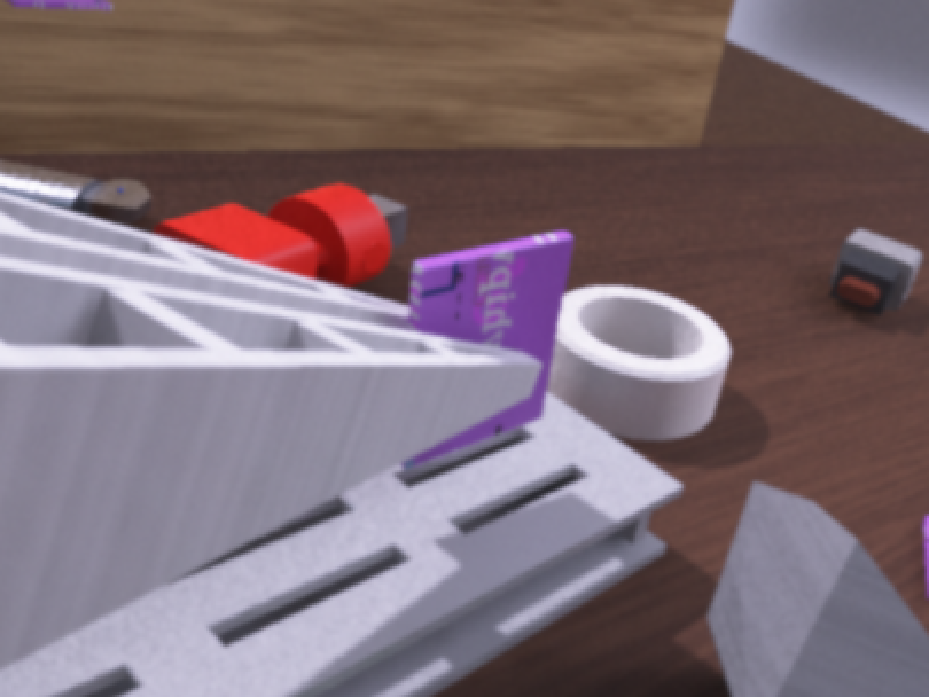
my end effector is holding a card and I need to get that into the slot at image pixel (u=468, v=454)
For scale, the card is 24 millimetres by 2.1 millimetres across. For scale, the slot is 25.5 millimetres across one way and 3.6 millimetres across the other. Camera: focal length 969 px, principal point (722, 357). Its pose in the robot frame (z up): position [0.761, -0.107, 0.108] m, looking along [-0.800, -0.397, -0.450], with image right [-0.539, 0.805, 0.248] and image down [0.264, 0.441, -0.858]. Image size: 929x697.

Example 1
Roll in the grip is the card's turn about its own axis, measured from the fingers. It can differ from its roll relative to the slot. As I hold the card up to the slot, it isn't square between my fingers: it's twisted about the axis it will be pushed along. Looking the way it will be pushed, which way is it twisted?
Clockwise

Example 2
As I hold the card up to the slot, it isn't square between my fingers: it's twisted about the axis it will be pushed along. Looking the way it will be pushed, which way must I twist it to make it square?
Counterclockwise

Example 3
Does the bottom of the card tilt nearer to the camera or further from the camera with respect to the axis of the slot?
further

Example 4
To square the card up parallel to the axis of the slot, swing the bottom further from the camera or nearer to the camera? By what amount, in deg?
nearer, 4 degrees

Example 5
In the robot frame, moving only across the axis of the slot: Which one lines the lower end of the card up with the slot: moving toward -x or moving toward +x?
-x

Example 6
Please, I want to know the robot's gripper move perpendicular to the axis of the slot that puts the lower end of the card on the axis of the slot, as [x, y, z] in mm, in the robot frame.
[-6.8, -6.4, 0.0]

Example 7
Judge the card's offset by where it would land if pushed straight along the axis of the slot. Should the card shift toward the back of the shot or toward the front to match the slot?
Toward the back

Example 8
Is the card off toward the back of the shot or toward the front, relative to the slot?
Toward the front

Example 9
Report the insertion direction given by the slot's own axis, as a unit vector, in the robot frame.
[0.00, 0.00, -1.00]

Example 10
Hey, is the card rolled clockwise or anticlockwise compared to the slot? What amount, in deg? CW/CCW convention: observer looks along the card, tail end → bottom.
clockwise, 4 degrees

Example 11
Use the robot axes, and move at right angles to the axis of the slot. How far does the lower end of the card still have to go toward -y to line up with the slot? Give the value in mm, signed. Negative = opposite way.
6

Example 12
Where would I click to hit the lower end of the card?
(472, 439)

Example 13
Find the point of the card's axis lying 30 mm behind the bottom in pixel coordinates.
(497, 261)

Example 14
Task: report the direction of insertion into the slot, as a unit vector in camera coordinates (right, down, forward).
[-0.25, 0.86, 0.45]

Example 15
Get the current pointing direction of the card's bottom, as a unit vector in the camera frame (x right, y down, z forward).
[-0.24, 0.83, 0.51]

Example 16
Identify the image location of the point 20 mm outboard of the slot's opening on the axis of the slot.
(486, 346)

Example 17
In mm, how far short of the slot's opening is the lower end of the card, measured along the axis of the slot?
9 mm

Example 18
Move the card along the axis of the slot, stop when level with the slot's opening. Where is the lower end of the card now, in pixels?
(464, 489)
